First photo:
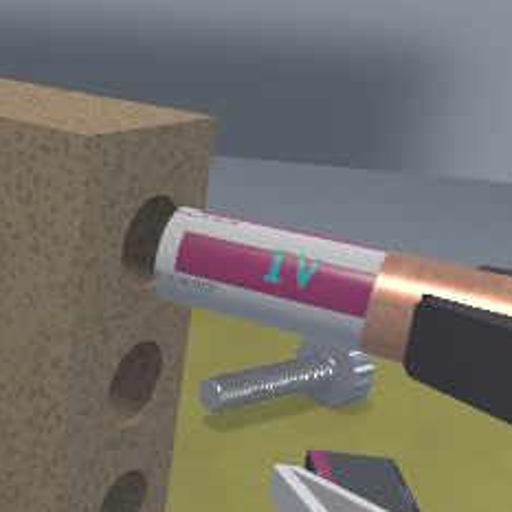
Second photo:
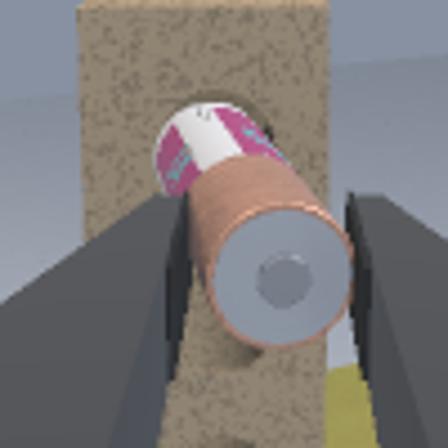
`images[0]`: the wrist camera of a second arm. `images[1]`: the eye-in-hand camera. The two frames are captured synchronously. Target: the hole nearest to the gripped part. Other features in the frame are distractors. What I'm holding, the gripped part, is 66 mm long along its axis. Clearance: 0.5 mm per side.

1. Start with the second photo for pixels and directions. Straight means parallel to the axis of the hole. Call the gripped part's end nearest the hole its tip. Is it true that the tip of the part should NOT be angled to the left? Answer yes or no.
yes
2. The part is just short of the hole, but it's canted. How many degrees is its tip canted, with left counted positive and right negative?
+10°
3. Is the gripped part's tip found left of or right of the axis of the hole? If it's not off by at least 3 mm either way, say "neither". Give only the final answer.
neither
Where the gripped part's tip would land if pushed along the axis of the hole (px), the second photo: [211, 149]
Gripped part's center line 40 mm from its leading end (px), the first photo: [386, 304]
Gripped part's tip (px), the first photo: [173, 252]
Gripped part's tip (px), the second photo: [209, 156]
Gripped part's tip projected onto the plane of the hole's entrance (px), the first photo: [148, 245]
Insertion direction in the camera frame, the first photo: [-0.74, -0.26, 0.62]
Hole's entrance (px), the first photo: [151, 242]
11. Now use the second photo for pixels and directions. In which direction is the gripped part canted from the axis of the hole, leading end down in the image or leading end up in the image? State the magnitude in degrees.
Up, 1°
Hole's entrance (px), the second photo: [216, 146]
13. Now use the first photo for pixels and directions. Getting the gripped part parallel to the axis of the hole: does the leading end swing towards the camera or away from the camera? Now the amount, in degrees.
Away, 10°
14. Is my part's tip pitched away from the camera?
No.
